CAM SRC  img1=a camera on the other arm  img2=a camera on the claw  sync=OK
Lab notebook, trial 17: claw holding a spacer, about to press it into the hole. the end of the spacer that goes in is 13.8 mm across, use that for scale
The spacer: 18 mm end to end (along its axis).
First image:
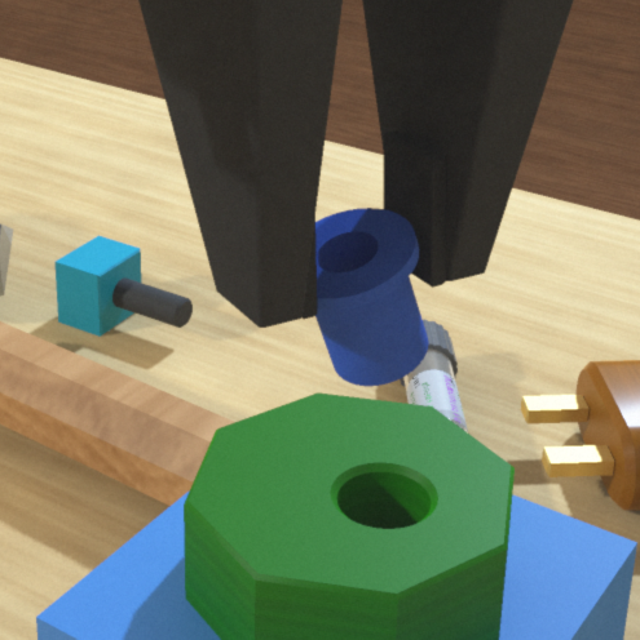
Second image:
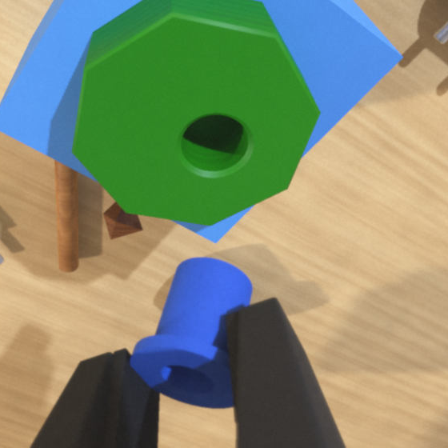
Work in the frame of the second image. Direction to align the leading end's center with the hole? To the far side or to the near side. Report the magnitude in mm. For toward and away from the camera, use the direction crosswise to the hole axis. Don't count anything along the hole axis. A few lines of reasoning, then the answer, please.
The second image: leading end at [213, 281], hole at [215, 146]
The first image: leading end at [380, 350], hole at [384, 494]
Let g be the gap along the axis, d the offset away from the second image's camera, and s the offset to the right in the second image
s ≈ -3.8 mm
In the second image it looks 23.5 mm out along the axis: 0.56 g + 0.83 d + 0.02 s = 23.5
In the first image it looks 19.6 mm out along the axis: 0.8 g - 0.58 d + 0.16 s = 19.6
Solving: g = 30.8 mm, d = 7.6 mm
Final answer: 7.6 mm to the near side

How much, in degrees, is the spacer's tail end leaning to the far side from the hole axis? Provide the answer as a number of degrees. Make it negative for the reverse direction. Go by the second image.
+7

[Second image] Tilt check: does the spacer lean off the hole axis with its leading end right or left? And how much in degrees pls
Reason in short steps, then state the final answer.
Leading end at [213, 281]
10 mm back along its center line: [200, 332]
If it were straight, that would be at [218, 328]
The difference has a component of 19.3 px left
At about 6.14 px/mm, that's 19.3 / 6.14 = 3.1 mm
Its tail end leans asin(3.1 / 10) = 18° that way, so its leading end points right
Final answer: 18 degrees right

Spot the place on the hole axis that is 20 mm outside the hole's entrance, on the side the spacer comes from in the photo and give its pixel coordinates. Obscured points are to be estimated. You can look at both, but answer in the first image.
[389, 384]

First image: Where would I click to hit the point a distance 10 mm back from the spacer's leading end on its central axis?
[362, 297]

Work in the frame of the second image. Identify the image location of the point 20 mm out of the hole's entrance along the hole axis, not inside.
[224, 206]

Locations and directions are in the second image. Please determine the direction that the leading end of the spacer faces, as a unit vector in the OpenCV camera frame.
[0.28, -0.68, 0.68]

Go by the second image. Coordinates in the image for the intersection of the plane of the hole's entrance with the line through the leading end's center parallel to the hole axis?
[201, 177]

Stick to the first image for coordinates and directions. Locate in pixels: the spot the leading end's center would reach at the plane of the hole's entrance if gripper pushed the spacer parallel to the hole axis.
[371, 528]

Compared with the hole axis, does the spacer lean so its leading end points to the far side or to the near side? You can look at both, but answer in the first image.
far side

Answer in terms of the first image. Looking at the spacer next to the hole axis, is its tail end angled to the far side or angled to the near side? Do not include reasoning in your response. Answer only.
near side
